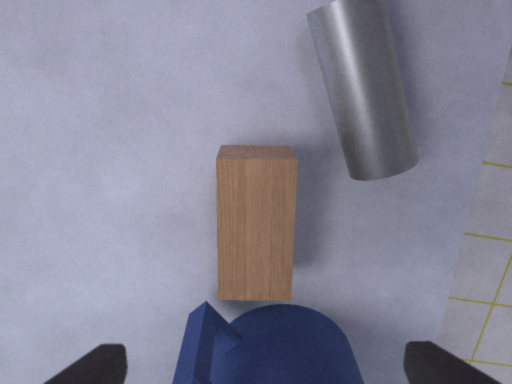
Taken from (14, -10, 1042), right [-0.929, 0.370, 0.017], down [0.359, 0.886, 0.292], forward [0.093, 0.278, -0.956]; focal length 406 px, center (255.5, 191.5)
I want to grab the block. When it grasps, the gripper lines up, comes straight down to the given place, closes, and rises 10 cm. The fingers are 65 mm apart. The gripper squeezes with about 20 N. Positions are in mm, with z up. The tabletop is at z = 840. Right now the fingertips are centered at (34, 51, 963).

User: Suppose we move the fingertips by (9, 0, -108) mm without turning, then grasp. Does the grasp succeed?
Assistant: Yes.
